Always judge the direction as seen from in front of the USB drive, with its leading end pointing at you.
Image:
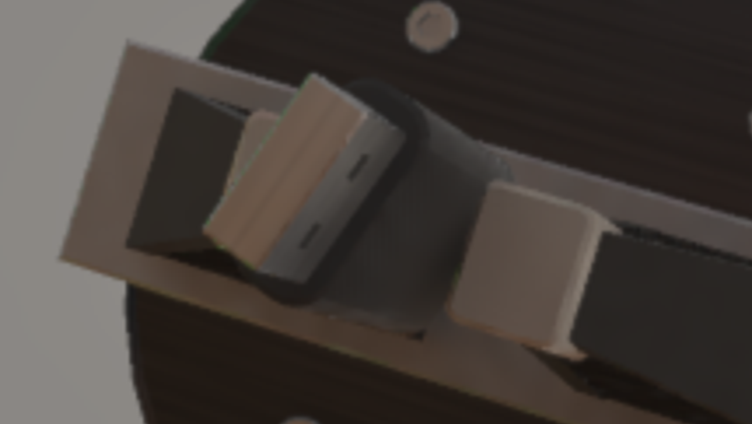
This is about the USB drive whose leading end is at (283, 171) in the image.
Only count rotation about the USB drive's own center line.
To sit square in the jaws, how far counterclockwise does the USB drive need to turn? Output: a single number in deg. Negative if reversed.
18
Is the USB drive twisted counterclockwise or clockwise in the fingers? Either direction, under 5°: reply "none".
Clockwise
